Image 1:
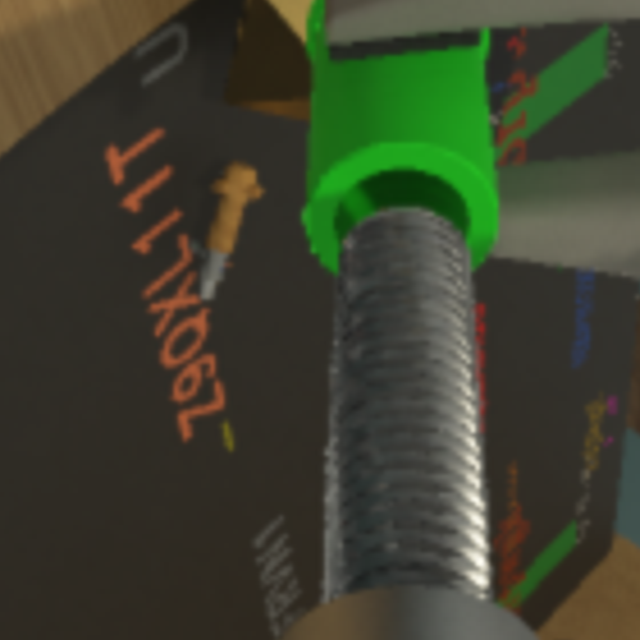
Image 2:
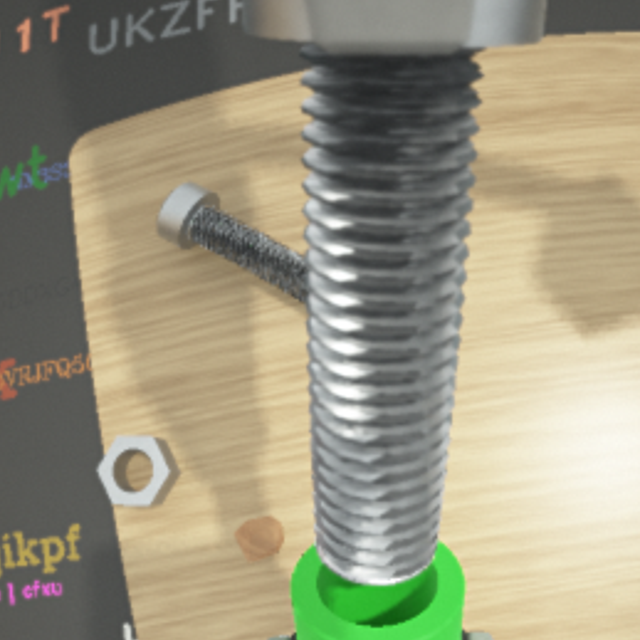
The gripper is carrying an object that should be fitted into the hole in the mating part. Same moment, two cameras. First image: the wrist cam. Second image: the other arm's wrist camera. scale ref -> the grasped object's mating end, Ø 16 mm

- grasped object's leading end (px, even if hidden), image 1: [403, 258]
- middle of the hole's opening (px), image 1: [402, 223]
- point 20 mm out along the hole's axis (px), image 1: [404, 331]
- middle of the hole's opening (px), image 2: [377, 579]
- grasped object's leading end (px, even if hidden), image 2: [376, 543]
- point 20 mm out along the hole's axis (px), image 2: [374, 462]
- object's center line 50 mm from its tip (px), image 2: [389, 151]
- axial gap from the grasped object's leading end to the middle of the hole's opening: 6.9 mm
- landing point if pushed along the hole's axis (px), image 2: [377, 580]
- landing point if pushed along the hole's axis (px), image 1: [403, 223]
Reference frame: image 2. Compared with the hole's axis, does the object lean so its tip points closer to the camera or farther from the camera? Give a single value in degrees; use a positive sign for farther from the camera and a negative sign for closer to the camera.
0
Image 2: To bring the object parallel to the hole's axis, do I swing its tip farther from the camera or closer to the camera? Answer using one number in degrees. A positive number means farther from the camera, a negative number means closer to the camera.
0
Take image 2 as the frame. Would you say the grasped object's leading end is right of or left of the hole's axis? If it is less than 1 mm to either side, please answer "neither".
neither
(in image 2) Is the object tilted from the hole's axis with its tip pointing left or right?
left
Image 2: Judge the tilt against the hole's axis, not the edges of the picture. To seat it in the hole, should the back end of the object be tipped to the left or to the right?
left
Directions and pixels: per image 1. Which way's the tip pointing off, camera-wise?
Away from the camera.
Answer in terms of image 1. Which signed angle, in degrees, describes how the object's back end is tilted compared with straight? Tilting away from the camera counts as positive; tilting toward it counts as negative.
-2°
